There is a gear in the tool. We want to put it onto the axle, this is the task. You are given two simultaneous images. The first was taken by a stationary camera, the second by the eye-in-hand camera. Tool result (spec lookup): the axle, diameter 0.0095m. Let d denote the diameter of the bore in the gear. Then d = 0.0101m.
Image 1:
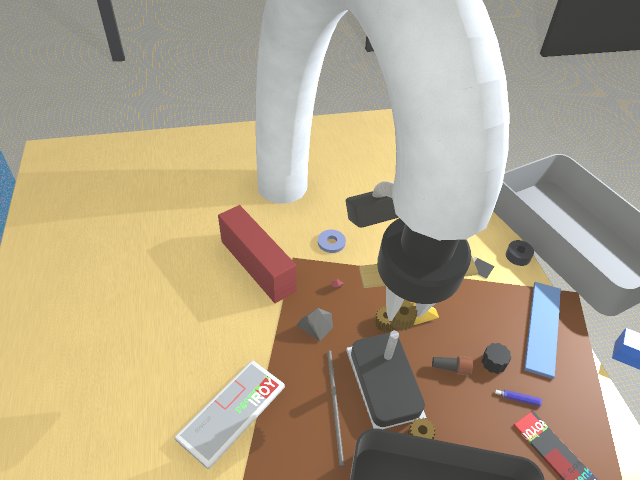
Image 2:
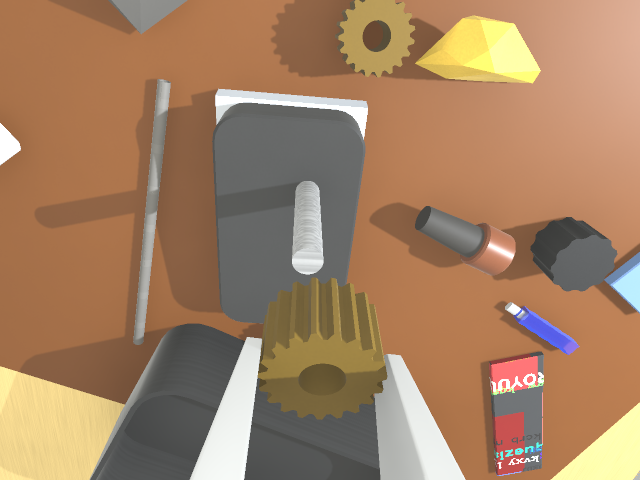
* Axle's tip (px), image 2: (307, 261)
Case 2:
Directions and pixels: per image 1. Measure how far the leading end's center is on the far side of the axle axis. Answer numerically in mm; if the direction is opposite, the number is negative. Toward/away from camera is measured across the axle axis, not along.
3.0
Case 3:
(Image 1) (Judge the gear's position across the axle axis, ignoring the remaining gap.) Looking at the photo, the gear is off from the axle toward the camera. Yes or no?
No
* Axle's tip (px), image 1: (394, 334)
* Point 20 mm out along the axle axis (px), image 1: (397, 324)
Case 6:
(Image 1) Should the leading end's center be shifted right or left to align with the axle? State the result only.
Left
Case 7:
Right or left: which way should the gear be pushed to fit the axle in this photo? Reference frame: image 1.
It should be pushed to the left.
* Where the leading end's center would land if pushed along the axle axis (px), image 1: (397, 332)
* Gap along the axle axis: 28.1 mm
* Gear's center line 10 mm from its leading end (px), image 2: (321, 352)
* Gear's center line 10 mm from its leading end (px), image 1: (403, 314)
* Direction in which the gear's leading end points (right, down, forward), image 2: [-0.02, -0.55, 0.83]
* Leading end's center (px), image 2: (321, 321)
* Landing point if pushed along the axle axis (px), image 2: (318, 258)
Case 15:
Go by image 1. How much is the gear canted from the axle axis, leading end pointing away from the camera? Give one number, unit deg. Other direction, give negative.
2
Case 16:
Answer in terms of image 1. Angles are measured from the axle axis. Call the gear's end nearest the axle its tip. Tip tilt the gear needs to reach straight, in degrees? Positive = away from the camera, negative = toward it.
-2°
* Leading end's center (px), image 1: (401, 319)
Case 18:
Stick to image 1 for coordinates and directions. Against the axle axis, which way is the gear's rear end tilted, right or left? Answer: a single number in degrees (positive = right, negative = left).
1
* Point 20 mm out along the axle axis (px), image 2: (307, 304)
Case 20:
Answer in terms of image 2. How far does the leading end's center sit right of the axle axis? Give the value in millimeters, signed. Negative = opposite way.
3.3
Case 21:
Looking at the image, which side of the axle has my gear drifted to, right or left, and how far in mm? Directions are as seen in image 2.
Right, 3.3 mm
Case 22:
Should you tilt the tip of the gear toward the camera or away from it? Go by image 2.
away
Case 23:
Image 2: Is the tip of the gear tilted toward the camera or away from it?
toward
